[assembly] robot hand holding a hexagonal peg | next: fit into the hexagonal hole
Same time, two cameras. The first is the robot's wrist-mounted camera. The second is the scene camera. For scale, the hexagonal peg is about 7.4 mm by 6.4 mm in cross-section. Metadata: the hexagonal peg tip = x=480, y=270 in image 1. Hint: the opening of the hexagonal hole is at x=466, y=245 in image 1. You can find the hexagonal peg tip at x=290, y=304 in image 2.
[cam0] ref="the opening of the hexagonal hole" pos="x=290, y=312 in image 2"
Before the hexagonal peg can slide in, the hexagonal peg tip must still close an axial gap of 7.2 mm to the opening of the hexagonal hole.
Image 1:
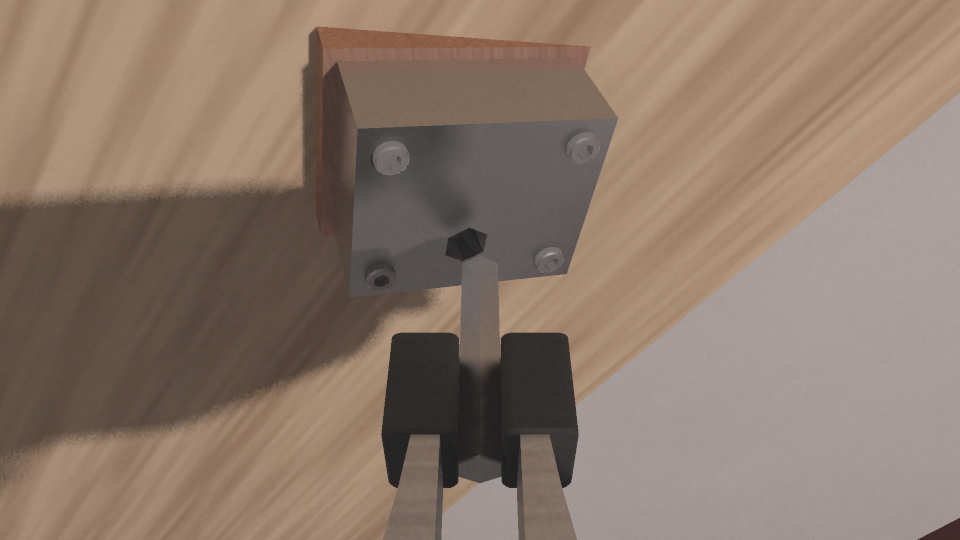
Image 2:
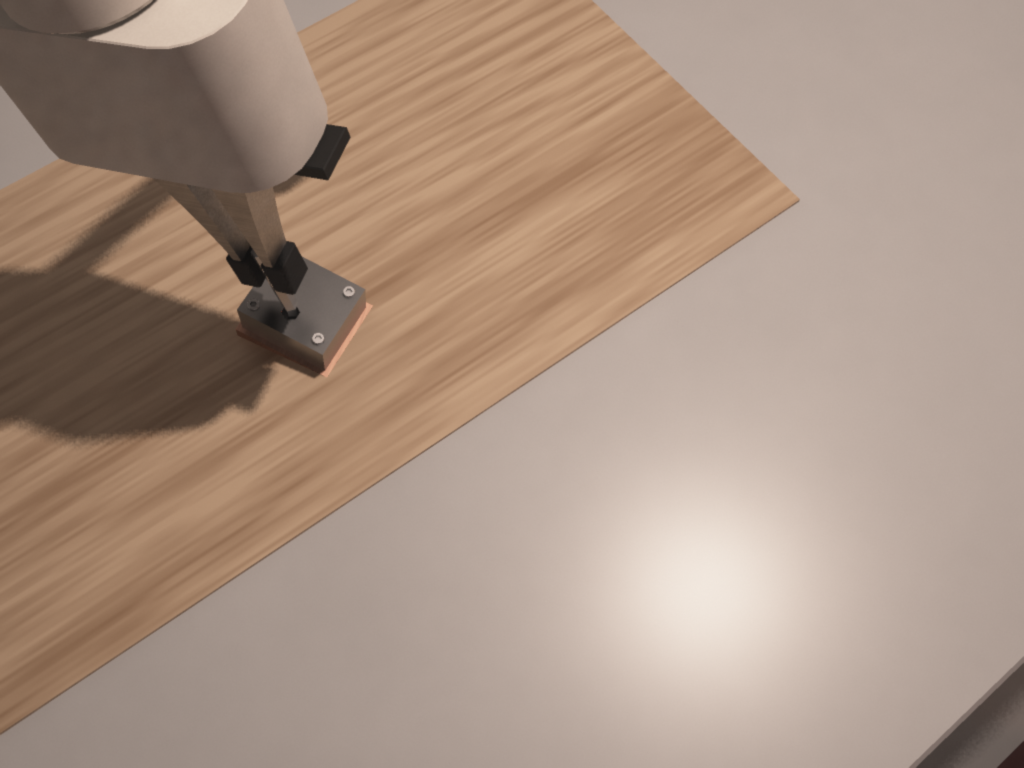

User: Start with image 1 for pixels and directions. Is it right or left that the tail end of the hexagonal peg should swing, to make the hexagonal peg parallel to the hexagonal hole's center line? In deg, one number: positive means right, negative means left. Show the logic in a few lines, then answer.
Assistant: Tip at x=480, y=270
30 mm back along its center line: x=480, y=405
If it were straight, that would be at x=534, y=405
The difference has a component of 50.4 px left
At about 6.48 px/mm, that's 50.4 / 6.48 = 7.8 mm
Its tail end leans asin(7.8 / 30) = 15° that way, so its tip points right
=> 15
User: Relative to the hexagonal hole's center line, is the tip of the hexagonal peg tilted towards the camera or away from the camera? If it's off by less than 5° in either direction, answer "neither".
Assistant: away
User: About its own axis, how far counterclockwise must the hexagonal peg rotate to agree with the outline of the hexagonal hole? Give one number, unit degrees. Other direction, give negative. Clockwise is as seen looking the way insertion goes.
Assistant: -9
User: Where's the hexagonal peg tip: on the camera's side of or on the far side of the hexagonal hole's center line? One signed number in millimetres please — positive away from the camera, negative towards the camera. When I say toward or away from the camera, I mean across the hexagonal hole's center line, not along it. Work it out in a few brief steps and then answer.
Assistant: Image 1: tip at x=480, y=270, hexagonal hole at x=466, y=245
Image 2: tip at x=290, y=304, hexagonal hole at x=290, y=312
Let g be the gap along the axis, d the offset away from image 1's camera, and s the offset to the right in image 1
s ≈ 0.6 mm
In image 1 it looks 5.1 mm out along the axis: 0.73 g + 0.68 d = 5.1
In image 2 it looks 3.2 mm out along the axis: 0.43 g - 0.86 d - 0.28 s = 3.2
Solving: g = 7.3 mm, d = -0.3 mm
=> -0.3
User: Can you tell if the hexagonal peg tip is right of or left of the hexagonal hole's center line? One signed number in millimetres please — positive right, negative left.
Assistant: 0.6
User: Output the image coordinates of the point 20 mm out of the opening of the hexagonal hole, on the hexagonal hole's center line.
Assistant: x=498, y=325
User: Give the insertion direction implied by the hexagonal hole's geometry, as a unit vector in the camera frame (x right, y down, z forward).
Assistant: [-0.28, -0.70, 0.65]
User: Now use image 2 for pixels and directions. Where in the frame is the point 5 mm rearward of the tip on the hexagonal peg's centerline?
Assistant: x=287, y=298
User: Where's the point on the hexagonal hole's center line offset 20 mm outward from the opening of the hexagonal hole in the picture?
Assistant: x=286, y=292
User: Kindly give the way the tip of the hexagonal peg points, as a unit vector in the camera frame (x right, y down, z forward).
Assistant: [0.14, 0.49, 0.86]
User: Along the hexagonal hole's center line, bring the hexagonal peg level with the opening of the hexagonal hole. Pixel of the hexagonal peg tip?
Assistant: x=292, y=311
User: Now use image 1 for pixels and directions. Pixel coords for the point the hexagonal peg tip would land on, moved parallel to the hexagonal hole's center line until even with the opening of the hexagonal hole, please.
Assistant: x=469, y=242
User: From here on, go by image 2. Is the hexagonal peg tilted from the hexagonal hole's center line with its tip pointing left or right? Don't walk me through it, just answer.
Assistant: right
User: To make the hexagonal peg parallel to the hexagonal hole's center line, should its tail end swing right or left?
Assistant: right
